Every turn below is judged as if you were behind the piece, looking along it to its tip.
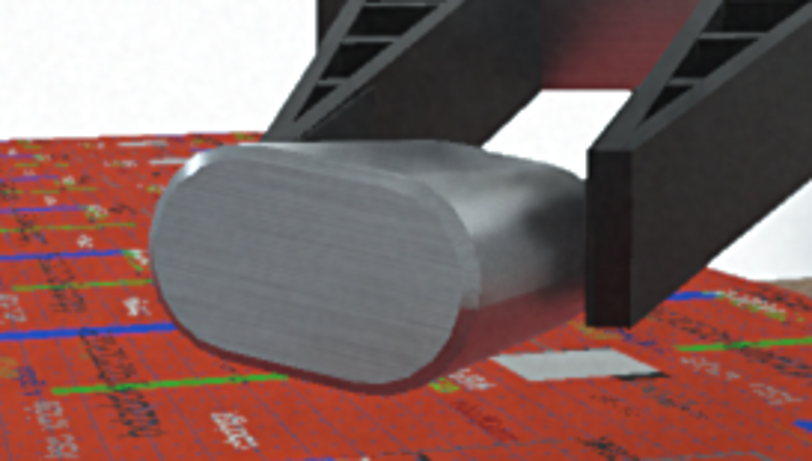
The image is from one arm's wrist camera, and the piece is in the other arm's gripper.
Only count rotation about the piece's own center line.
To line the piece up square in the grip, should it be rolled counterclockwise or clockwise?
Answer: Clockwise
